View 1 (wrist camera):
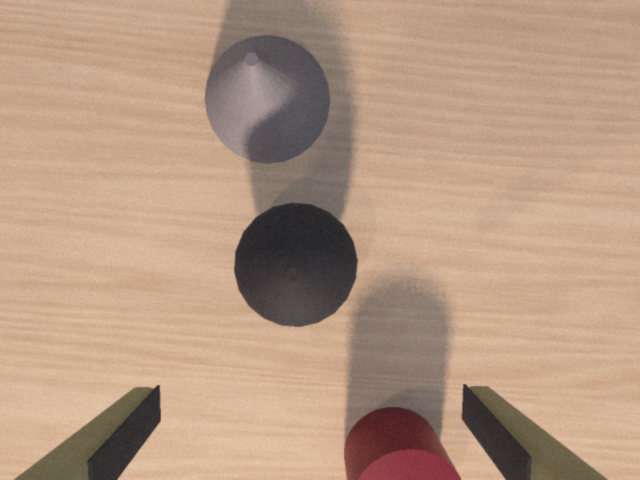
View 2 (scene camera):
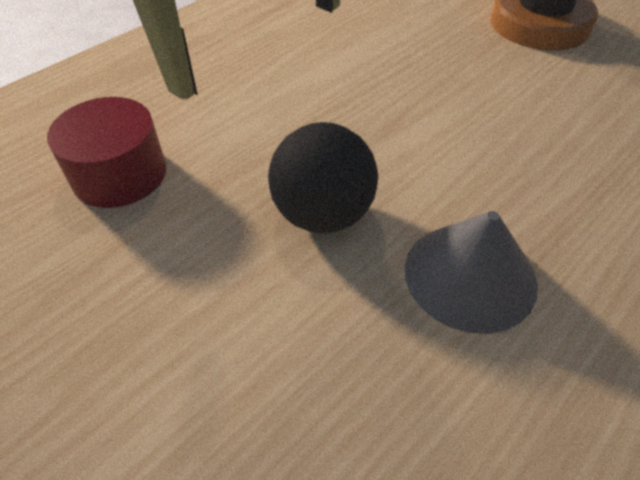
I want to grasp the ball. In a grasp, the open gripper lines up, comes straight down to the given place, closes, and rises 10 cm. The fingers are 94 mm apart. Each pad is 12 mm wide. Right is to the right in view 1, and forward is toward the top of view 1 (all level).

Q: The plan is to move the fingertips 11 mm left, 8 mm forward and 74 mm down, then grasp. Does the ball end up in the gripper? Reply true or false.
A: false
